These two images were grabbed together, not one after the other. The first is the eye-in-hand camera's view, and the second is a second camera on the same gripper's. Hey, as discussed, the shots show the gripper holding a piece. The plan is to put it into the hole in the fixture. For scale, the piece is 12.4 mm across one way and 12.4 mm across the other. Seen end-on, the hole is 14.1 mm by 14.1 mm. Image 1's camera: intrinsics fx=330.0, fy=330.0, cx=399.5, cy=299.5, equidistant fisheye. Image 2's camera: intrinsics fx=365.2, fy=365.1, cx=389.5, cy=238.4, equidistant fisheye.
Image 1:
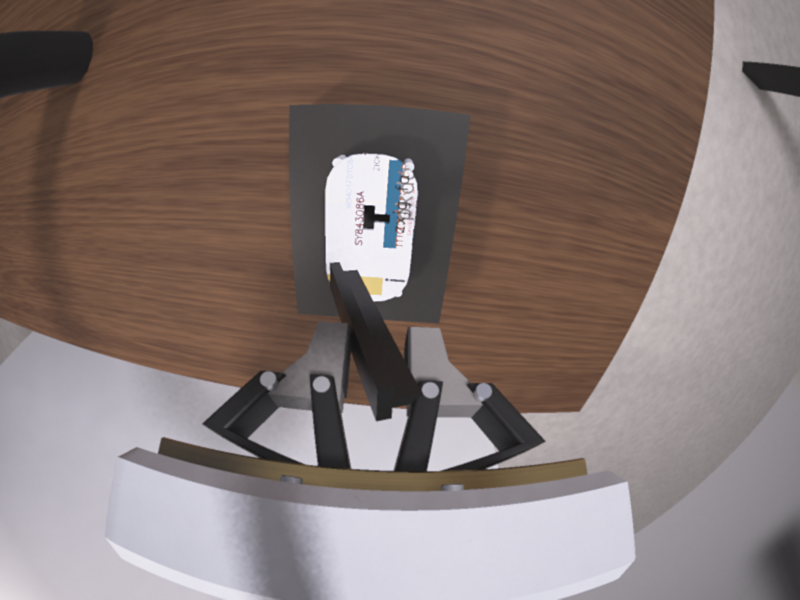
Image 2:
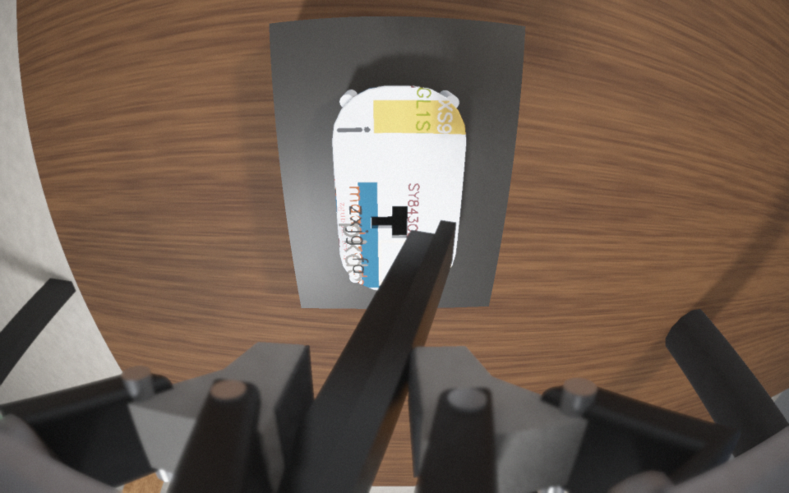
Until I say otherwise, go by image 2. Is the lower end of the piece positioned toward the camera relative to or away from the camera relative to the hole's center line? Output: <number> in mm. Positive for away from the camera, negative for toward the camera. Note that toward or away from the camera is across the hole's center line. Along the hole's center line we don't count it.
-13.0
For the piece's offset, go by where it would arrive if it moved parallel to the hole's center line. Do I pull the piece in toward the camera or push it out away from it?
Push it out away from the camera, 13.0 mm.
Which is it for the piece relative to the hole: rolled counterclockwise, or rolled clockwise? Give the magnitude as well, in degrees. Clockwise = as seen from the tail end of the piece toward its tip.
0.0 degrees
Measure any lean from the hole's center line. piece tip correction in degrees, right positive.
-18.8
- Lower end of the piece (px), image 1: (343, 274)
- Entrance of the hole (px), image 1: (376, 218)
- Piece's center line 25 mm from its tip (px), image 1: (355, 302)
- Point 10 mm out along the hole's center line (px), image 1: (375, 224)
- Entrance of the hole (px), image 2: (389, 222)
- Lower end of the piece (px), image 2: (432, 238)
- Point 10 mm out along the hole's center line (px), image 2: (389, 235)
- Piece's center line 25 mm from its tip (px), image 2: (408, 293)
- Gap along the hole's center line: 38.2 mm
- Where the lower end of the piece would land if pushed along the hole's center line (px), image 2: (420, 187)
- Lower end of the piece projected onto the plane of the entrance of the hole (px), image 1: (354, 242)
